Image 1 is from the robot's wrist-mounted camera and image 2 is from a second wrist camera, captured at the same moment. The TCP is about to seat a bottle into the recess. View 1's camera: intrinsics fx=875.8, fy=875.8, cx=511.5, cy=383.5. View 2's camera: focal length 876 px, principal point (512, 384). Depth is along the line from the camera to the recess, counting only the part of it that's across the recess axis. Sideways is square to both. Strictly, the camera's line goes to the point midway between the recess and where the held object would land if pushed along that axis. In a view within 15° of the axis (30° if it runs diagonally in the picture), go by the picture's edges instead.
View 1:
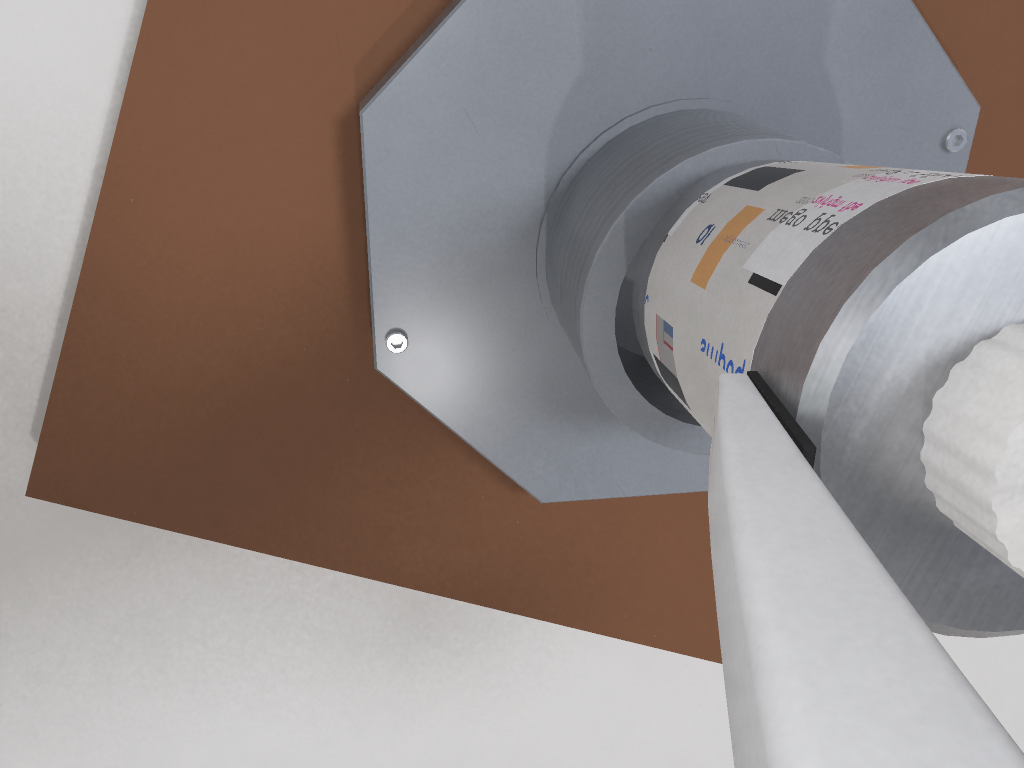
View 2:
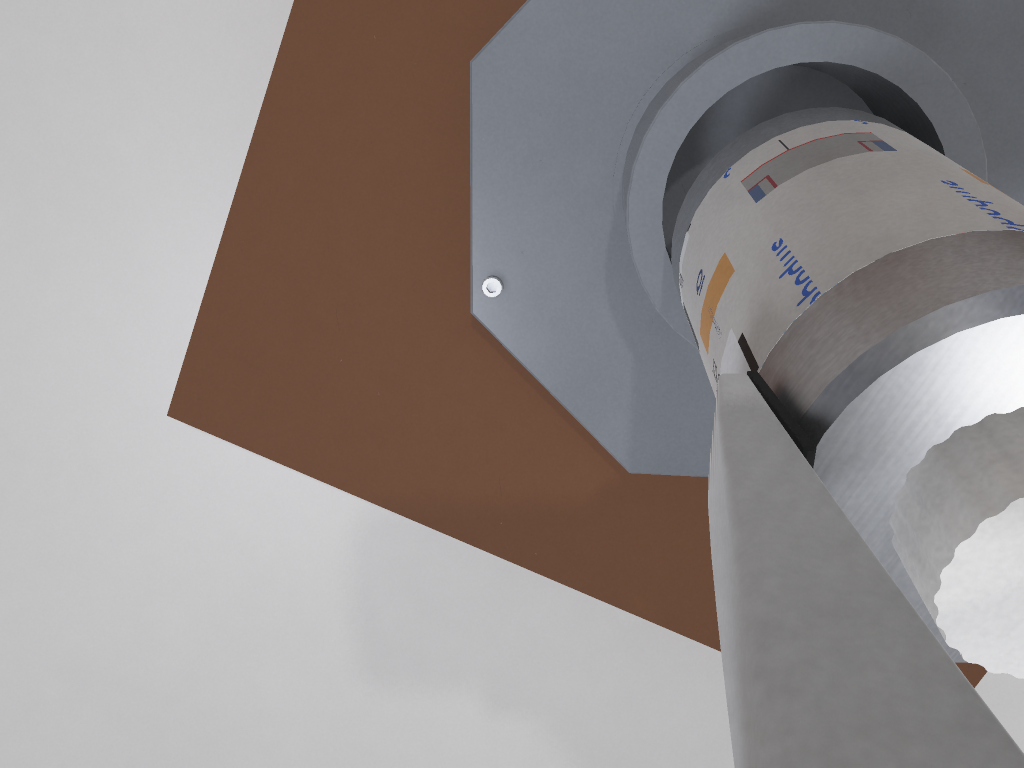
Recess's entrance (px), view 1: (744, 310)
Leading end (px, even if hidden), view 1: (758, 293)
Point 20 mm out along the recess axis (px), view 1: (788, 350)
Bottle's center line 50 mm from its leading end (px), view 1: (885, 357)
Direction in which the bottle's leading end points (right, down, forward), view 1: [-0.08, -0.27, 0.96]
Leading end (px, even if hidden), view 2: (803, 241)
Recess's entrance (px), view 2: (803, 210)
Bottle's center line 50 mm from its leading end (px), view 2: (900, 365)
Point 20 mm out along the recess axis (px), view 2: (828, 226)
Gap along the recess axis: 4.3 mm
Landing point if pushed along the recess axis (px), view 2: (798, 237)
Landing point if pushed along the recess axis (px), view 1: (749, 285)
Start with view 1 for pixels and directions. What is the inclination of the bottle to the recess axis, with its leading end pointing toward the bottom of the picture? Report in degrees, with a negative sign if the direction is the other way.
5
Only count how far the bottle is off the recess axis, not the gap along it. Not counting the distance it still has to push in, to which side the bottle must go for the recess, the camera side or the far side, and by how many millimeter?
To the far side, 3.1 mm.
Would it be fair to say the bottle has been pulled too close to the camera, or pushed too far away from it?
pulled
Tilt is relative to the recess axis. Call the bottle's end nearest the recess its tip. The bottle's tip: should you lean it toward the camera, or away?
toward
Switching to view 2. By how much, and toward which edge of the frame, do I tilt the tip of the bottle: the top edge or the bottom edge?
10° toward the bottom edge
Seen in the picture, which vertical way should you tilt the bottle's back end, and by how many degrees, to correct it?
Up, 10°
